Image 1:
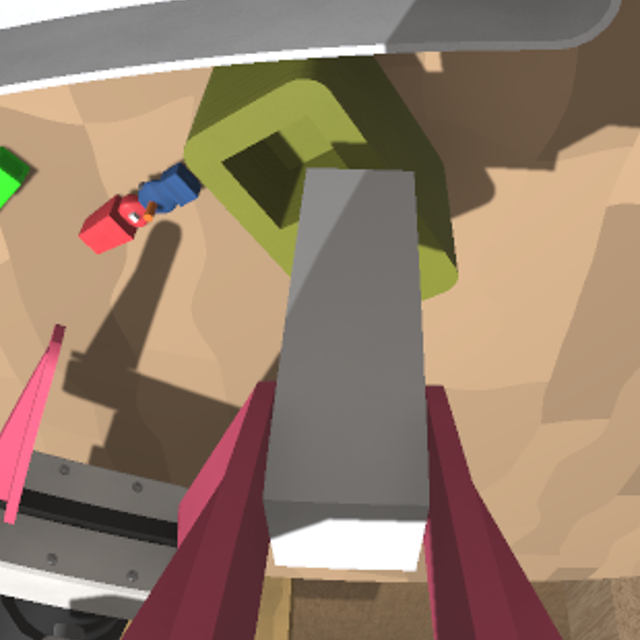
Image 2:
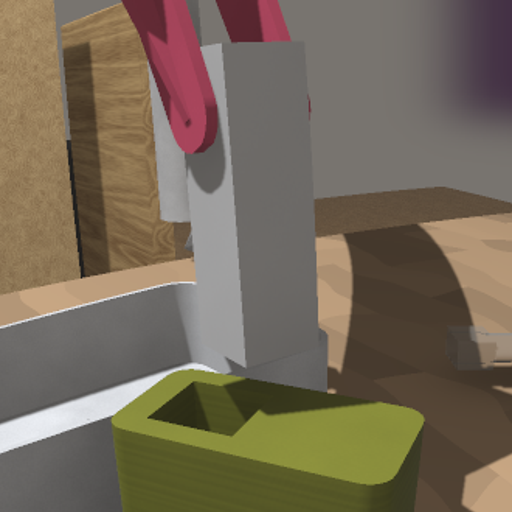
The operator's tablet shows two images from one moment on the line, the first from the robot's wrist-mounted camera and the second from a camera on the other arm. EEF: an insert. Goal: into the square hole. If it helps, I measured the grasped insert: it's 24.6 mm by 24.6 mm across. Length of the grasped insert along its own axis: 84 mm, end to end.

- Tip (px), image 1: (359, 211)
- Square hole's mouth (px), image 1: (293, 176)
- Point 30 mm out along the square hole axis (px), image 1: (282, 256)
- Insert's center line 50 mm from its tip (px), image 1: (352, 374)
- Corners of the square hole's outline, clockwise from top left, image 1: (220, 162), (307, 115), (364, 190), (280, 229)
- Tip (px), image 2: (259, 345)
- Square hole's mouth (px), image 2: (211, 406)
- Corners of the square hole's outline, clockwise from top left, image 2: (146, 418), (193, 380), (273, 395), (231, 436)
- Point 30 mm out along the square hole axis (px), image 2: (206, 306)
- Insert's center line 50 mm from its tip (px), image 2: (248, 172)
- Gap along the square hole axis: 14.7 mm
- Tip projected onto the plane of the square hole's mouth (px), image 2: (260, 390)
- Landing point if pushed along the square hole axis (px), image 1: (360, 175)
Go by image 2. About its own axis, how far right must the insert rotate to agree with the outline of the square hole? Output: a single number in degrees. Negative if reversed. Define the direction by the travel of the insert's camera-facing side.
32.0
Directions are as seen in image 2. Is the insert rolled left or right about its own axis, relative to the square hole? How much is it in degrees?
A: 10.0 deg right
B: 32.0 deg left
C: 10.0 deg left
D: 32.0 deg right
B
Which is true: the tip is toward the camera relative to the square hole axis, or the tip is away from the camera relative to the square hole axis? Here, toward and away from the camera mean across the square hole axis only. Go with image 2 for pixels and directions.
Away
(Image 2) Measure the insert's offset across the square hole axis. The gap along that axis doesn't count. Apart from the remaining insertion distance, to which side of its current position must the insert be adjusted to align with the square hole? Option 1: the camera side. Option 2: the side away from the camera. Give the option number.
1
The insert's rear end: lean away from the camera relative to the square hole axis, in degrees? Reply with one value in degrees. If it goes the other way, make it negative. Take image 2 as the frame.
1.2
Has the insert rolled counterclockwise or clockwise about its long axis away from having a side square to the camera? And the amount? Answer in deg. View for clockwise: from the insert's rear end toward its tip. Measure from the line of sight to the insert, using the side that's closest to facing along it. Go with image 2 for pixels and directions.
Counterclockwise, 32.0 deg
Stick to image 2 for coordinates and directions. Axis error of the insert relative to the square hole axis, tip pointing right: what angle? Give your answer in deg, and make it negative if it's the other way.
1.7
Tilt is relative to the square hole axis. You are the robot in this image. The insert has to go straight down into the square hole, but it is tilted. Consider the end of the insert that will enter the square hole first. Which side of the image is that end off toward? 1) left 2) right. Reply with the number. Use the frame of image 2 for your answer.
2
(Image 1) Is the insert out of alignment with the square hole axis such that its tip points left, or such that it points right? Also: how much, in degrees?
Right, 1.0 deg
